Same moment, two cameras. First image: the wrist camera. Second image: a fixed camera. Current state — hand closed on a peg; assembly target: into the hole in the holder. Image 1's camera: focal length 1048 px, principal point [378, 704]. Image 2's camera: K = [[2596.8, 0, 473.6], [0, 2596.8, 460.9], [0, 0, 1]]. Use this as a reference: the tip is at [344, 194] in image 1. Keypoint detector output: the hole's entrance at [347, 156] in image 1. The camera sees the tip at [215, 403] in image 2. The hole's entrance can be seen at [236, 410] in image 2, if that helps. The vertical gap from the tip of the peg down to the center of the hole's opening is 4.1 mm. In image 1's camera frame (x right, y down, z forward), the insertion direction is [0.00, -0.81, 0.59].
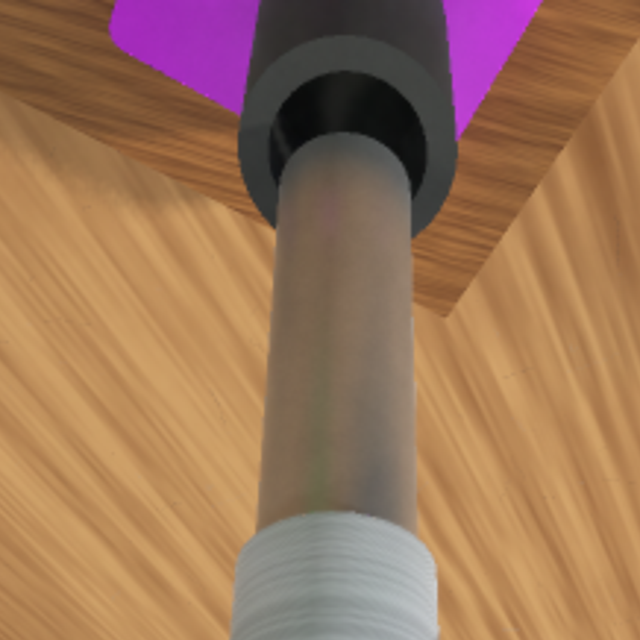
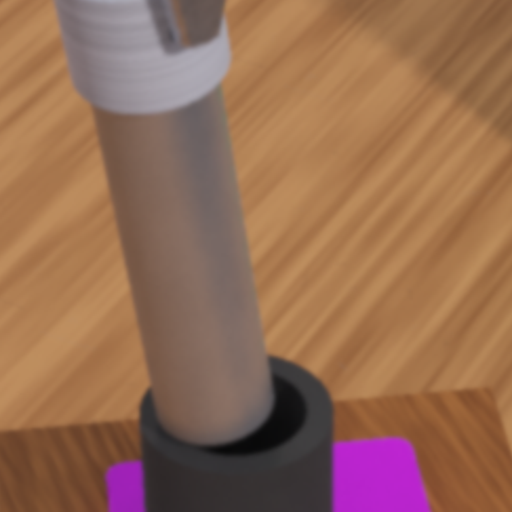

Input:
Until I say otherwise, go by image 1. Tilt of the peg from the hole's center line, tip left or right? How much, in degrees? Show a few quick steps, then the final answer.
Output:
Tip at [344, 194]
50 mm back along its center line: [340, 395]
If it were straight, that would be at [338, 360]
The difference has a component of 2.8 px right
At about 6.3 px/mm, that's 2.8 / 6.3 = 0.4 mm
Its rear end leans asin(0.4 / 50) = 0° that way
So: 0°
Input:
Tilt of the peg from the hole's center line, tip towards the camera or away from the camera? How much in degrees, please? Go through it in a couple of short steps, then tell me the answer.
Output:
Tip at [344, 194]
50 mm back along its center line: [340, 395]
If it were straight, that would be at [338, 360]
The difference has a component of 36.6 px away from the camera
At about 5.29 px/mm, that's 36.6 / 5.29 = 6.9 mm
Its rear end leans asin(6.9 / 50) = 8° that way, so its tip points towards the camera
So: towards, 8°
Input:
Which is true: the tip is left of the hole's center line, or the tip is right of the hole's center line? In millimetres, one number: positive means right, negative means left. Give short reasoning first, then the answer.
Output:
Tip at [344, 194], hole at [347, 156]
Gap along the axis ≈ 4.1 mm
Pushed straight in, it lands at [345, 183]
Its miss has a component of 1.5 px left
Scale that way ≈ 5.42 px/mm
Offset = 1.5 / 5.42 = 0.3 mm
So: -0.3
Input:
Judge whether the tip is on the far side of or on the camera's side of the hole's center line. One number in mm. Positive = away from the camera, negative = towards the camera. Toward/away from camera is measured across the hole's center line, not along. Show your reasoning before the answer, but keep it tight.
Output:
Image 1: tip at [344, 194], hole at [347, 156]
Image 2: tip at [215, 403], hole at [236, 410]
Let g be the gap along the axis, d the offset away from image 1's camera, and s the offset to the right in image 1
s ≈ -0.3 mm
In image 1 it looks 6.3 mm out along the axis: 0.44 g + 0.9 d = 6.3
In image 2 it looks 1.7 mm out along the axis: 0.78 g - 0.33 d - 0.53 s = 1.7
Solving: g = 4.1 mm, d = 5.0 mm
So: +5.0
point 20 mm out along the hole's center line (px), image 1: [345, 214]
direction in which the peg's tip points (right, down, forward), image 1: [0.00, -0.88, 0.47]
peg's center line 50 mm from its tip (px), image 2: [179, 214]
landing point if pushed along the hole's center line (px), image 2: [215, 418]
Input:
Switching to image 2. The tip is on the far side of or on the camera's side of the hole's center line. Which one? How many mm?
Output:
camera's side, 2.4 mm
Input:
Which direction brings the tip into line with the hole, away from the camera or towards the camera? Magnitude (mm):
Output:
away, 2.4 mm
